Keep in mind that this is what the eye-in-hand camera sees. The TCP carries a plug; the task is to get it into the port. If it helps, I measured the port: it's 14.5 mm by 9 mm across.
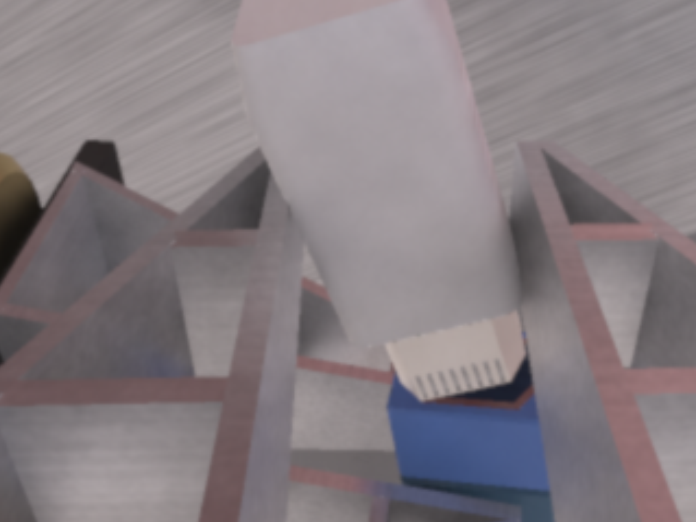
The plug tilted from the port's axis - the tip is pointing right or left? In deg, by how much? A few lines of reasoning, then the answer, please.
Tip at [462, 363]
30 mm back along its center line: [380, 140]
If it were straight, that would be at [437, 136]
The difference has a component of 57.3 px left
At about 11.23 px/mm, that's 57.3 / 11.23 = 5.1 mm
Its back end leans asin(5.1 / 30) = 10° that way, so its tip points right
Final answer: 10° right
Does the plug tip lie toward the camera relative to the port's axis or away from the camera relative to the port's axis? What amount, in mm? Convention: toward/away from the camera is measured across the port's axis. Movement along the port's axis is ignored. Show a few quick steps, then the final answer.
Tip at [462, 363], port at [475, 369]
Gap along the axis ≈ 7.2 mm
Pushed straight in, it lands at [467, 406]
Its miss has a component of 35.7 px toward the camera
Scale that way ≈ 6.74 px/mm
Offset = 35.7 / 6.74 = 5.3 mm
Final answer: 5.3 mm toward
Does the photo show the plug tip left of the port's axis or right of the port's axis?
left
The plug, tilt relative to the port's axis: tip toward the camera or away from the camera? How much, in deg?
2° toward
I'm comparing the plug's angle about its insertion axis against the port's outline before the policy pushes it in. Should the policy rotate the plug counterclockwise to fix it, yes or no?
No.
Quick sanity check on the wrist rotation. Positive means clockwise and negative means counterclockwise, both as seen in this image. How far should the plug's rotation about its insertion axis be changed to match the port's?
13°
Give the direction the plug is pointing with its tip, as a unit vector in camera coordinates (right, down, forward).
[0.29, 0.76, 0.58]
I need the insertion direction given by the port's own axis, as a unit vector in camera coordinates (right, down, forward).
[0.12, 0.77, 0.63]
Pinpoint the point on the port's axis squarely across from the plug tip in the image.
[471, 327]
